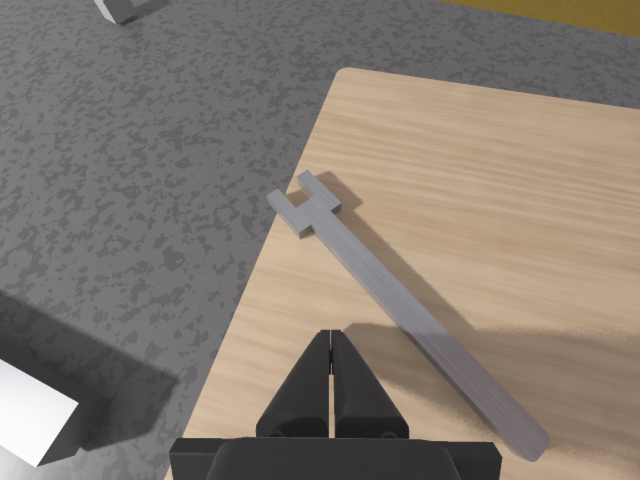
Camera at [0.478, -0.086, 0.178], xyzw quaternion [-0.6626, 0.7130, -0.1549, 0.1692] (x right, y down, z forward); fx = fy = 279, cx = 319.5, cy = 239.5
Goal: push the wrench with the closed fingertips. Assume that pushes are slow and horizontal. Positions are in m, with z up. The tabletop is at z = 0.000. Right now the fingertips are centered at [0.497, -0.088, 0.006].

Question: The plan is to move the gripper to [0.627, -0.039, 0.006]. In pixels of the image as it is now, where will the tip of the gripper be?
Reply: [255, 173]

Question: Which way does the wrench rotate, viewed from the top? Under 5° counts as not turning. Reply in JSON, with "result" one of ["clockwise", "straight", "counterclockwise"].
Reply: {"result": "straight"}

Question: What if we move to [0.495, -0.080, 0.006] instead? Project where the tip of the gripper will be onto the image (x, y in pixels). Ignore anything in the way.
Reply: [318, 345]
